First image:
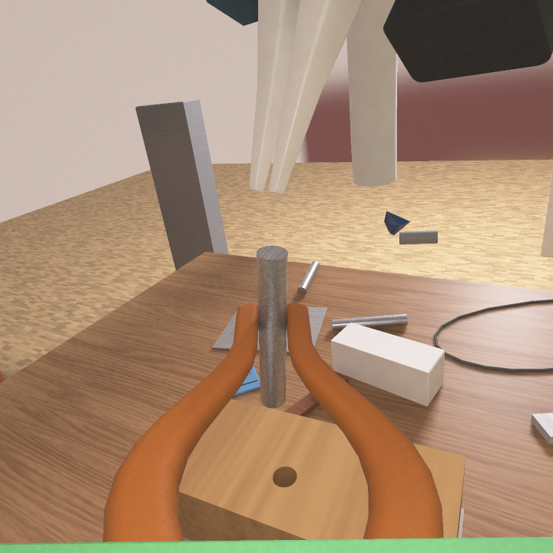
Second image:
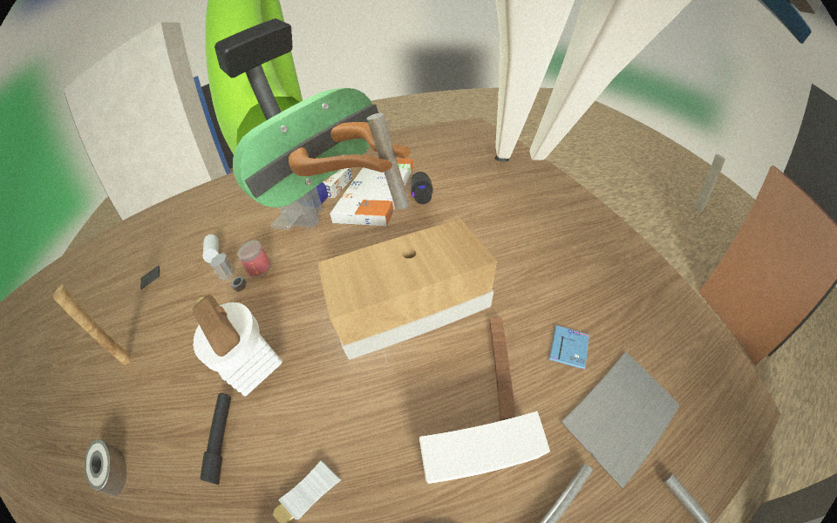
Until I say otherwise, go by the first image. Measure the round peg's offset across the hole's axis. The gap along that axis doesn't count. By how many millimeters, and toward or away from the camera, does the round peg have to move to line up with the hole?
0.9 mm away from the camera.
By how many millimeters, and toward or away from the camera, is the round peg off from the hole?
0.9 mm toward the camera.
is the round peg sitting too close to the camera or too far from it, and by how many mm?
too close to the camera, 0.9 mm
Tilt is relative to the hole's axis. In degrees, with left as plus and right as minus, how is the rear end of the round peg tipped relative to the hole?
-6.5°
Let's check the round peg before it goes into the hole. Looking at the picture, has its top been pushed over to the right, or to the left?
Right
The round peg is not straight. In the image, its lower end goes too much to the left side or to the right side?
left
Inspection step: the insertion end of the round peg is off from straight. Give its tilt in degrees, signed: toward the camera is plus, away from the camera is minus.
-5.7°
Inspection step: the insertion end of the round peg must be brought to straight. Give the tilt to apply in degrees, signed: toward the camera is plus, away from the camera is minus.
5.7°
